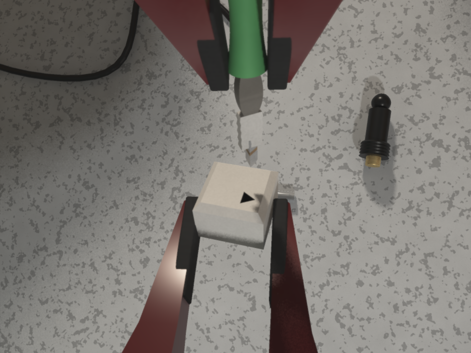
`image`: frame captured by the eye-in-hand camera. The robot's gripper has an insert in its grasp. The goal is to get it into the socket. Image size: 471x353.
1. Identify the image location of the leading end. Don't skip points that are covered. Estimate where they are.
(251, 164)

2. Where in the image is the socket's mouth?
(246, 198)

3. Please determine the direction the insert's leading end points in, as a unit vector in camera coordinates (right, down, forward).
[0.05, 0.69, 0.73]

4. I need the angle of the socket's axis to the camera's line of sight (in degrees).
40 degrees

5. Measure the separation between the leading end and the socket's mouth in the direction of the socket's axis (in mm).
9.7 mm

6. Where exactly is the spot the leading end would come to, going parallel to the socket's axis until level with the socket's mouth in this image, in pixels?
(252, 183)

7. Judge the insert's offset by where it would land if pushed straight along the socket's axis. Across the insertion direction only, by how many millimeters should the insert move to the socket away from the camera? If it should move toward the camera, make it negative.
-6.5 mm

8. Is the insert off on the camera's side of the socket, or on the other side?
the other side

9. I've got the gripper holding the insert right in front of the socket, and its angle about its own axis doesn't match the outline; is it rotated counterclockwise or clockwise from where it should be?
It's rotated 37° counterclockwise from where it should be.
